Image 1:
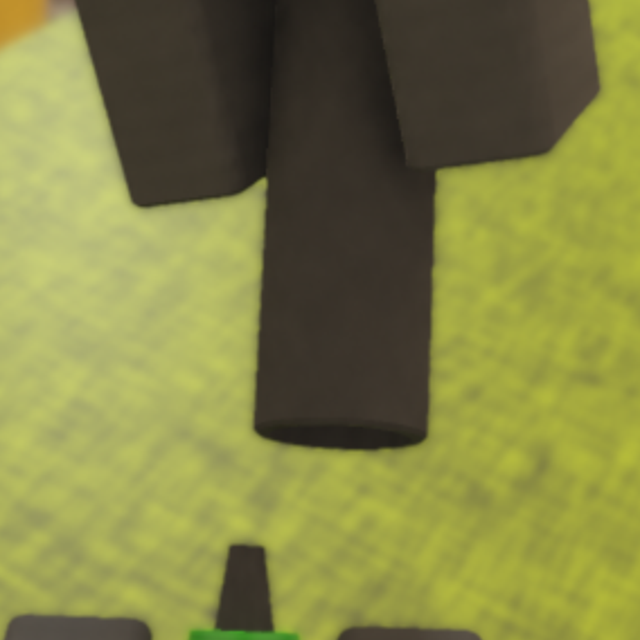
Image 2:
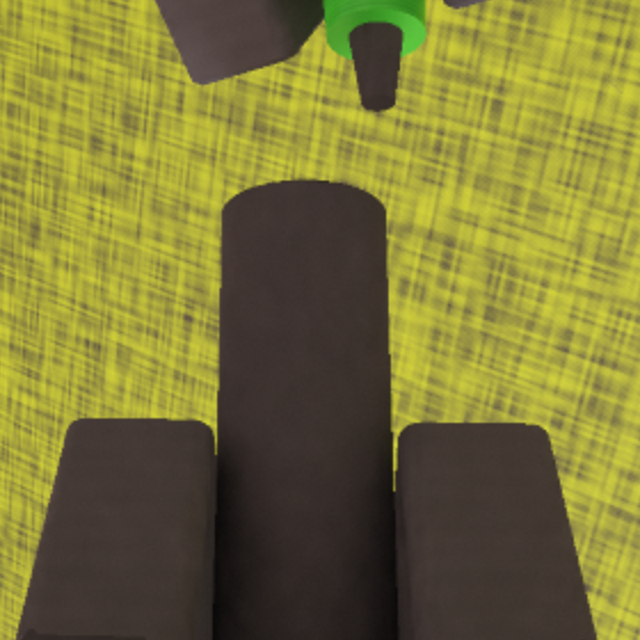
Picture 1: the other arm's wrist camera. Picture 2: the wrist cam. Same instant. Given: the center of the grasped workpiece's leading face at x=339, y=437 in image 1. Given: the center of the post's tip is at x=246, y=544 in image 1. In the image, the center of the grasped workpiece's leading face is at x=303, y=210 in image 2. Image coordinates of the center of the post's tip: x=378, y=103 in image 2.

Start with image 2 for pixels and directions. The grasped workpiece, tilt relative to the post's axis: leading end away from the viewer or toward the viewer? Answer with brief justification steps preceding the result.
If it were straight, the grasped workpiece would be seen about 66° from end-on
It's seen about 68° from end-on
Its tail end leans 68 - 66 = 2° away from the viewer, so its leading end points toward the viewer
=> toward
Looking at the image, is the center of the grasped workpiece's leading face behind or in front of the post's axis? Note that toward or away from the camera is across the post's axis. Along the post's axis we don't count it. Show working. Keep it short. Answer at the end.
Image 2: leading end at x=303, y=210, post at x=378, y=103
Image 1: leading end at x=339, y=437, post at x=246, y=544
Let g be the gap along the axis, d the offset away from image 2's camera, and s the offset to the right in image 2
s ≈ -5.7 mm
In image 2 it looks 7.6 mm out along the axis: 0.87 g + 0.48 d + 0.02 s = 7.6
In image 1 it looks 7.5 mm out along the axis: 1.0 g - 0.04 d - 0.02 s = 7.5
Solving: g = 7.5 mm, d = 2.5 mm
=> behind
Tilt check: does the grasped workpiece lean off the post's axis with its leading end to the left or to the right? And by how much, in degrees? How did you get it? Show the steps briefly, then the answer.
Leading end at x=303, y=210
20 mm back along its center line: x=304, y=485
If it were straight, that would be at x=306, y=482
The difference has a component of 2.2 px to the left
At about 14.89 px/mm, that's 2.2 / 14.89 = 0.1 mm
Its tail end leans asin(0.1 / 20) = 0° that way
=> 0°
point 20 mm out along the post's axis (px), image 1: x=255, y=259
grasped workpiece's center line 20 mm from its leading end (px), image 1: x=351, y=161
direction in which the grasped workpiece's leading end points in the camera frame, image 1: [-0.06, 0.98, -0.18]
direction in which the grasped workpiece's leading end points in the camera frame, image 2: [0.01, -0.93, 0.38]
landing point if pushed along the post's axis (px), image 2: x=302, y=120
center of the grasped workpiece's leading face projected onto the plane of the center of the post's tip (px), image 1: x=337, y=547
